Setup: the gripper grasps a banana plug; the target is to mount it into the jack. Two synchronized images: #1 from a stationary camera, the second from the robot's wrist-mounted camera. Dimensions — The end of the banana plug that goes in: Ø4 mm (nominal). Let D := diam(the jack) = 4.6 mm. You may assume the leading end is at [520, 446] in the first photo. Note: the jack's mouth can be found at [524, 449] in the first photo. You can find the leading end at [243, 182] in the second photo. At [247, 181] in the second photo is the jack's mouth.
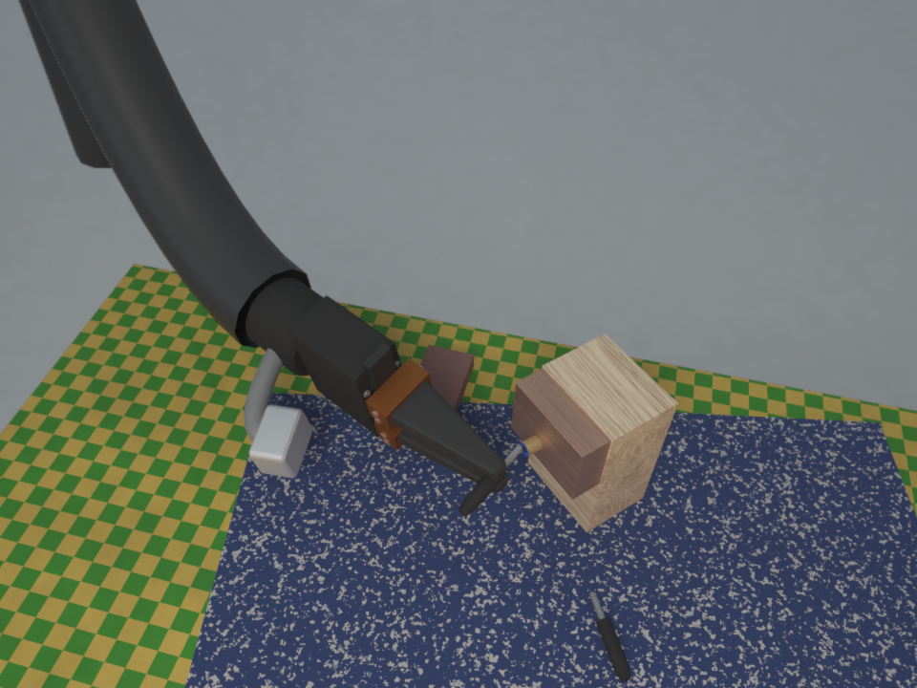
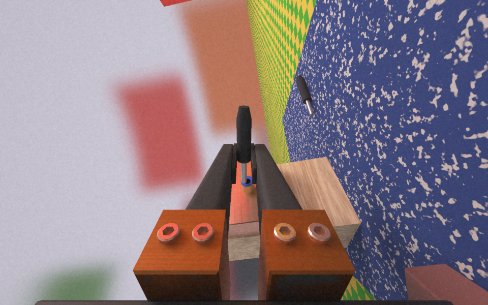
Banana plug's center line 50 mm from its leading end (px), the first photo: [464, 510]
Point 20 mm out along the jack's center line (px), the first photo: [496, 465]
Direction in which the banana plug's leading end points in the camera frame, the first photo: [0.66, -0.66, 0.36]
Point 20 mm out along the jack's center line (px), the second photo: [242, 162]
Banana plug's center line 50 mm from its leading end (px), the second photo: [243, 110]
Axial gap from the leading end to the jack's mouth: 1.6 mm
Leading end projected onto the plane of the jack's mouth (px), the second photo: [244, 183]
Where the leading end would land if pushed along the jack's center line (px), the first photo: [523, 445]

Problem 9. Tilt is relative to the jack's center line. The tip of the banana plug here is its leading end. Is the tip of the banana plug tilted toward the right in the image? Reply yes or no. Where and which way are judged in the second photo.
no

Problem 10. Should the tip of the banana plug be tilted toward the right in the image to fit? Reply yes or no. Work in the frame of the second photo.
yes

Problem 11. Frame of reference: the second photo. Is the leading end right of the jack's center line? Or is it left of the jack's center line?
Left

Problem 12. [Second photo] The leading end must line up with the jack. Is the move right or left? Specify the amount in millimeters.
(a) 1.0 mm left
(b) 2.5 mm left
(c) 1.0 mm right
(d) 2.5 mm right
d

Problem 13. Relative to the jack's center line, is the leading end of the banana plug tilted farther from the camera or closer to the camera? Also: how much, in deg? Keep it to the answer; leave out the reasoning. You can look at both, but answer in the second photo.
Closer, 13.9 deg
